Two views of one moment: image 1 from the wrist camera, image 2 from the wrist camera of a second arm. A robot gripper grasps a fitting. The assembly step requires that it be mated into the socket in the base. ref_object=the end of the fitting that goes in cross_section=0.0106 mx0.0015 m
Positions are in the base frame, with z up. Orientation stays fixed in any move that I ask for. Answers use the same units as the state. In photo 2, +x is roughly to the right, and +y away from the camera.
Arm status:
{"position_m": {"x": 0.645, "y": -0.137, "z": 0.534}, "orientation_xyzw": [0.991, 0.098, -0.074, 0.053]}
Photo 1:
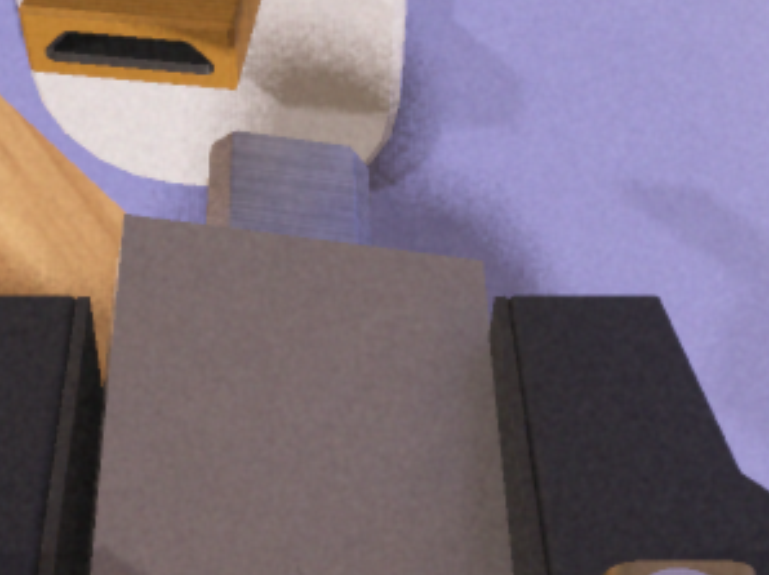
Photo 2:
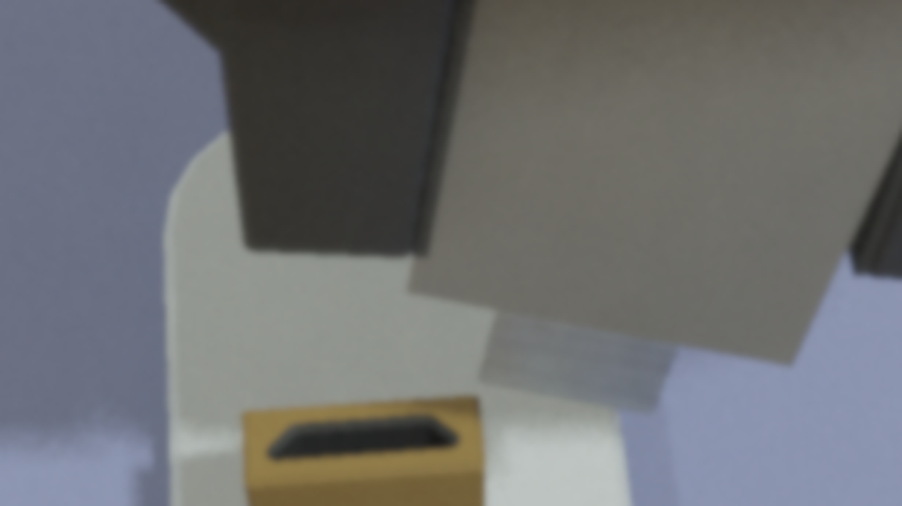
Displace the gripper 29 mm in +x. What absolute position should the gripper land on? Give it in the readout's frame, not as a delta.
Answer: {"x": 0.674, "y": -0.137, "z": 0.534}
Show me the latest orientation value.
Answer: [0.991, 0.098, -0.074, 0.053]
